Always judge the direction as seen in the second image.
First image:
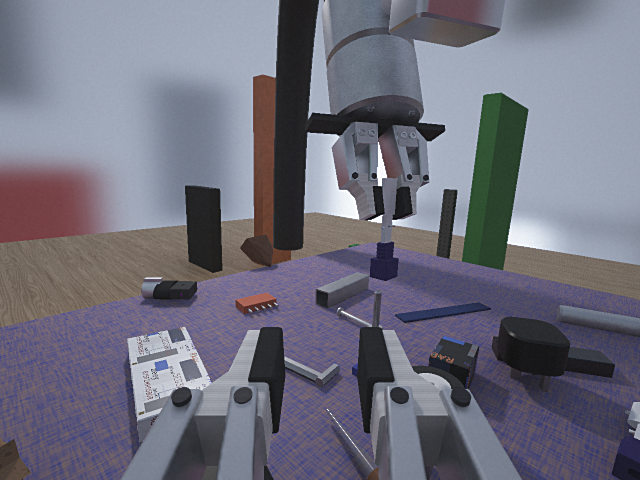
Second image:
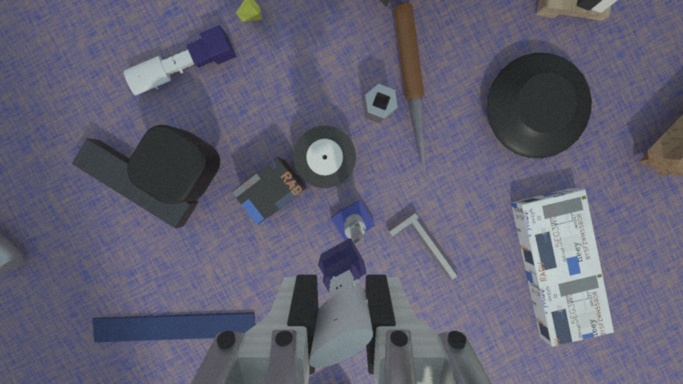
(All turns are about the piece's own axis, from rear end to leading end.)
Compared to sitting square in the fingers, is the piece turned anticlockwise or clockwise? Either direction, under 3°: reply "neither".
anticlockwise

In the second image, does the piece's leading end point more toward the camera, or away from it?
away
